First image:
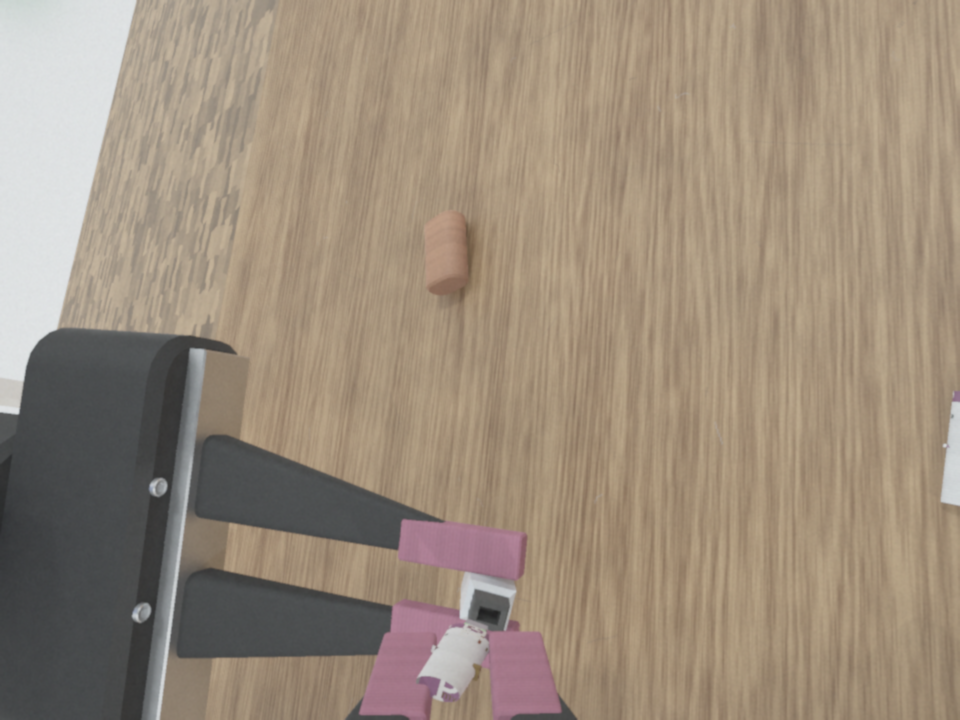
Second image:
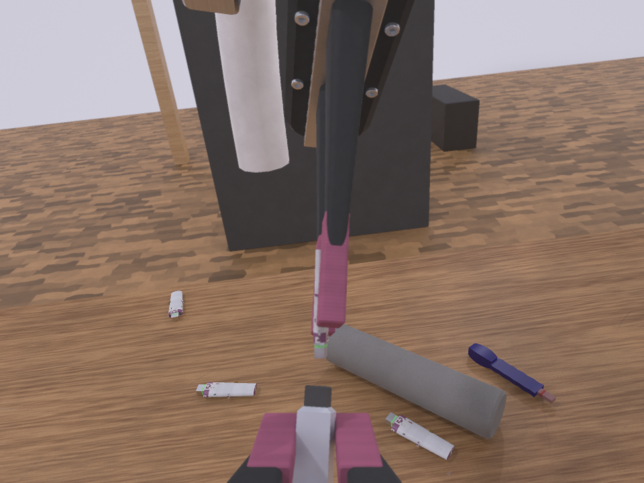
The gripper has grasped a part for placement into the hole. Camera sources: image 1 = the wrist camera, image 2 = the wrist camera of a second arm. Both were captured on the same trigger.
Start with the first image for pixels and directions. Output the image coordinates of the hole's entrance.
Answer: (488, 615)
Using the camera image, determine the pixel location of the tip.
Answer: (476, 628)
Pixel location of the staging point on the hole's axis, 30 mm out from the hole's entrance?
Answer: (493, 675)
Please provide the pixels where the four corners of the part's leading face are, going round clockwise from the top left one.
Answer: (467, 618), (488, 626), (484, 639), (463, 631)
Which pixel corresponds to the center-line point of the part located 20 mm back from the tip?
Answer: (454, 662)
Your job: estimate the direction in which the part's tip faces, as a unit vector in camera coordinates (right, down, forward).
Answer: [0.20, 0.09, 0.98]
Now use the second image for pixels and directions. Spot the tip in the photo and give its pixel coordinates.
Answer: (320, 357)
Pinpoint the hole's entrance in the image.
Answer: (318, 385)
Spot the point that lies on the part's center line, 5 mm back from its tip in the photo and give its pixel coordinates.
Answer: (320, 340)
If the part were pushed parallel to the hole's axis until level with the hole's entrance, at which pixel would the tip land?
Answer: (319, 385)
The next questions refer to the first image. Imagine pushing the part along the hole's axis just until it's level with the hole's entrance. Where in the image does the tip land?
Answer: (475, 615)
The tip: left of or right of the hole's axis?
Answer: left
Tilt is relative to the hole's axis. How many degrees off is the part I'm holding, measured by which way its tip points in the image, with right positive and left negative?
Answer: 12°
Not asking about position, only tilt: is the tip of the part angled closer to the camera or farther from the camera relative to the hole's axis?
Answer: farther
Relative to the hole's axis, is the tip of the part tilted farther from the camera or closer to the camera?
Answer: farther
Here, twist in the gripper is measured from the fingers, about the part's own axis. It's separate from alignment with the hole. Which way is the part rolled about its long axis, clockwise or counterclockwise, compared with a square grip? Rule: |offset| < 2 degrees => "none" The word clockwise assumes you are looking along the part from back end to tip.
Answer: clockwise
